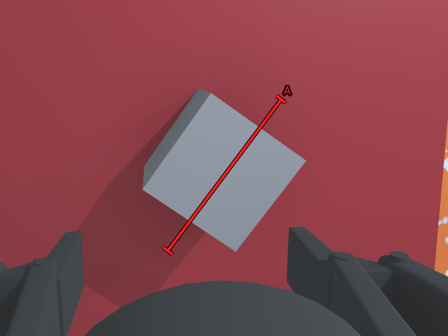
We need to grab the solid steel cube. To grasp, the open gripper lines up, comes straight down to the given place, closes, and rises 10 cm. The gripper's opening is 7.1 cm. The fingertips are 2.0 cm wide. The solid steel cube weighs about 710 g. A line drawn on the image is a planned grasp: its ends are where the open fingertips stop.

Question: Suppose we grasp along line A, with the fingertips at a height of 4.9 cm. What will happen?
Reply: The fingers miss it, and close on air.
